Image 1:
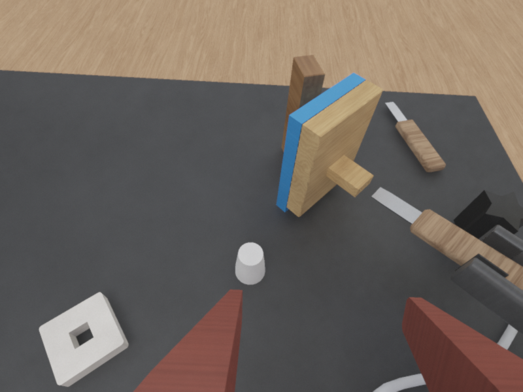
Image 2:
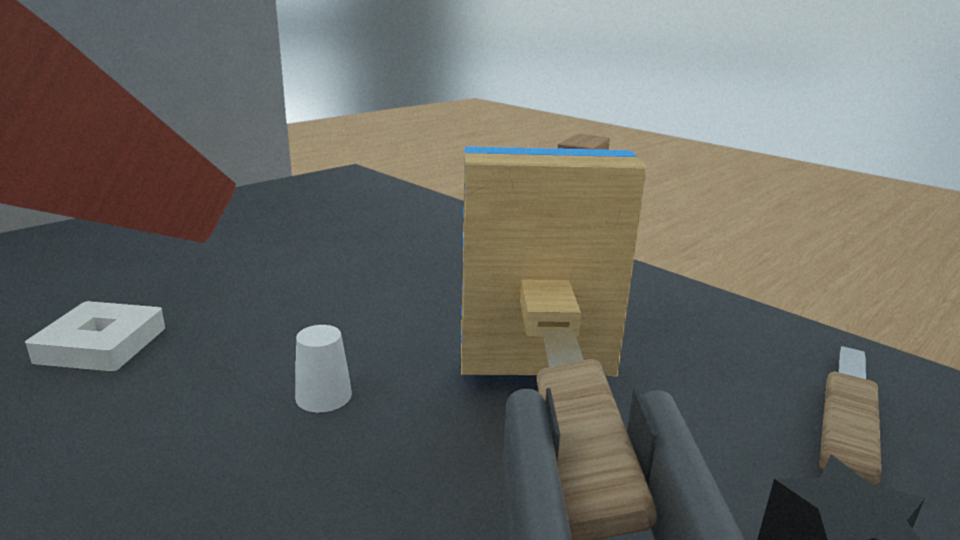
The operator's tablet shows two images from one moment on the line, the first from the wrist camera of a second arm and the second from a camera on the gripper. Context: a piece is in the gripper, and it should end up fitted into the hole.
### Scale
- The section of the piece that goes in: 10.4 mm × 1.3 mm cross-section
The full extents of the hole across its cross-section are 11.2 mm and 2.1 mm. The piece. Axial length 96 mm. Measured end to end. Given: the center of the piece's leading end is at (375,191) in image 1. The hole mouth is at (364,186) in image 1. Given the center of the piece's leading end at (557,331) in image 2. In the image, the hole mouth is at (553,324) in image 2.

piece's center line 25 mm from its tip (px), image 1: (408,212)
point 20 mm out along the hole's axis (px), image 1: (388,203)
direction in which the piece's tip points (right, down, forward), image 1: [-0.67, -0.55, 0.50]
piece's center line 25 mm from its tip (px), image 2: (566,363)
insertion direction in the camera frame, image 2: [-0.03, -0.41, 0.91]
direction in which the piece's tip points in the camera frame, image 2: [0.01, -0.30, 0.95]
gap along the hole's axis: 8.9 mm
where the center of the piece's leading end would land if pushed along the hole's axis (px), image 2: (554,318)
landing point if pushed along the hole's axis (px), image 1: (365,184)
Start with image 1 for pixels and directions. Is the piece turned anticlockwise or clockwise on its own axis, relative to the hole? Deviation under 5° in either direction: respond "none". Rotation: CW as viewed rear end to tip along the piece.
anticlockwise
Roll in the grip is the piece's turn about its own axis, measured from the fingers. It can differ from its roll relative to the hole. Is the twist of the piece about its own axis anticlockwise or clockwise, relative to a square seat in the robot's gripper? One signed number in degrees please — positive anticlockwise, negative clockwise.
14
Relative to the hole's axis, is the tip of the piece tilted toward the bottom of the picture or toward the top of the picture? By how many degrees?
3° down
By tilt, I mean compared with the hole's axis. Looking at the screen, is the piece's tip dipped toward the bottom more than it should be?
Yes
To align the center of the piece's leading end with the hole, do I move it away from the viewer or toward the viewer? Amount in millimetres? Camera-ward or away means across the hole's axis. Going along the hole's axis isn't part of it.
1.7 mm away
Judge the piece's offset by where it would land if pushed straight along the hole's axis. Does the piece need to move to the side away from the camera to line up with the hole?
Yes
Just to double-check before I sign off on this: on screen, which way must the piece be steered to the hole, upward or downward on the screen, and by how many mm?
Downward, 1.6 mm
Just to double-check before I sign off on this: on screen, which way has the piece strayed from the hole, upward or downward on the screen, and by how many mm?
Upward, 1.6 mm
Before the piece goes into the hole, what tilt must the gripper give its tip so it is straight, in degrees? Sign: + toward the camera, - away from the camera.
+7°
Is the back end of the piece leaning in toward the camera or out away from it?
toward
